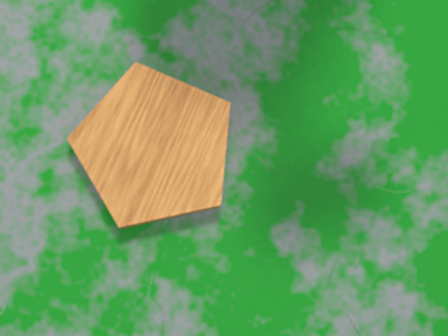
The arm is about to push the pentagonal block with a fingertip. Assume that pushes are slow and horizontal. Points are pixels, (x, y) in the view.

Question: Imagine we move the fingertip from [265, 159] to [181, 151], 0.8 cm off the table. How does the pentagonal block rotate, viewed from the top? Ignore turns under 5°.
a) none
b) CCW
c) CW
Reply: a
